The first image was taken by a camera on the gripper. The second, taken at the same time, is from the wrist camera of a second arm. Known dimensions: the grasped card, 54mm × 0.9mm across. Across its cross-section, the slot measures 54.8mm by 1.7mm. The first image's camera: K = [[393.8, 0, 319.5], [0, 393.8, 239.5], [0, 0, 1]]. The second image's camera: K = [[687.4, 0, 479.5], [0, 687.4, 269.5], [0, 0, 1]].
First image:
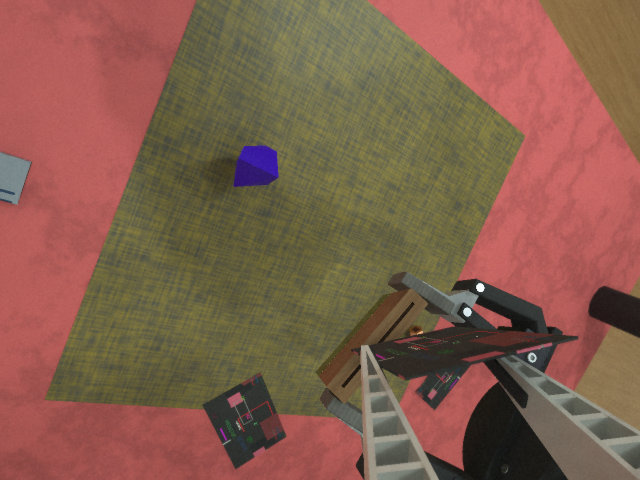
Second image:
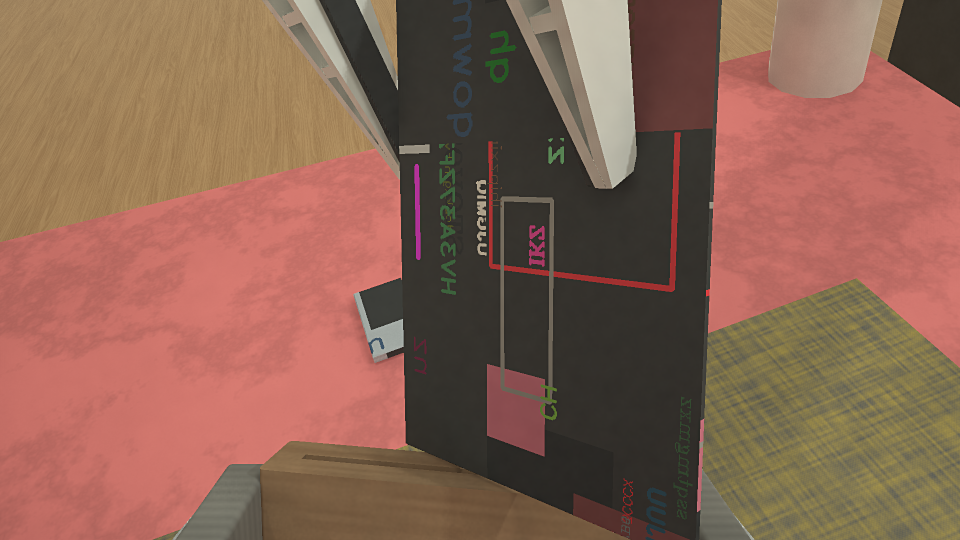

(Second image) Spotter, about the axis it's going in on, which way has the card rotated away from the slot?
Clockwise
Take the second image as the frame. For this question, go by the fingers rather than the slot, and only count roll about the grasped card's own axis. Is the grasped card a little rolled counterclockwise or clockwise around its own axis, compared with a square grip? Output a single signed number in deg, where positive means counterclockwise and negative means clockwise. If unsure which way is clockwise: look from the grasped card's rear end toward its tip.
8
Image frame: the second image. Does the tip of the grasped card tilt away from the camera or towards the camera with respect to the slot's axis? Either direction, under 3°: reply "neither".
neither
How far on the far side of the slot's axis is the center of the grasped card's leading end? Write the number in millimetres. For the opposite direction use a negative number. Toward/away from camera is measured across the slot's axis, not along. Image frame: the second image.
-8.4
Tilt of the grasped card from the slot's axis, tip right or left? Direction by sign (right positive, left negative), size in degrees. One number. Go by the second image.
1
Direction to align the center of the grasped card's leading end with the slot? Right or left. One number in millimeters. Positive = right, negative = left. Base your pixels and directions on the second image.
-9.0
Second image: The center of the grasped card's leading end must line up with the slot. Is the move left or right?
Left
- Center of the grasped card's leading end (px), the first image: (403, 338)
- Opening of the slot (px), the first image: (379, 343)
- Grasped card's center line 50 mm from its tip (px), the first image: (443, 347)
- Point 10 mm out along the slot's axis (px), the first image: (384, 344)
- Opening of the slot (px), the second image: (466, 471)
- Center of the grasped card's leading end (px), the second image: (525, 493)
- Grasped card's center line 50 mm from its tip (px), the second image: (526, 147)
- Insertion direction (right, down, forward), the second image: [-0.02, 0.99, 0.14]
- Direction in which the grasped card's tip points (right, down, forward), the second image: [0.01, 0.99, 0.14]
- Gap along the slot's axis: 0.7 mm
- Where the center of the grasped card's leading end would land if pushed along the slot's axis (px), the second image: (525, 497)
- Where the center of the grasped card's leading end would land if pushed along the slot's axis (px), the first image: (402, 338)
